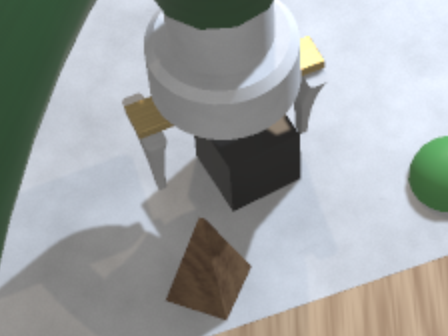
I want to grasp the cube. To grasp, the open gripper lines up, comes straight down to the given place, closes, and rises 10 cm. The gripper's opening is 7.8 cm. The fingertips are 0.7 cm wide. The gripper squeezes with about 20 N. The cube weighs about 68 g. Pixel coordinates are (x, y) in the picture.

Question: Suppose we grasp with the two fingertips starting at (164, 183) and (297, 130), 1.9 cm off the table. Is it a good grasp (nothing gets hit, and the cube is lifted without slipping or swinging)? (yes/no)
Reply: yes
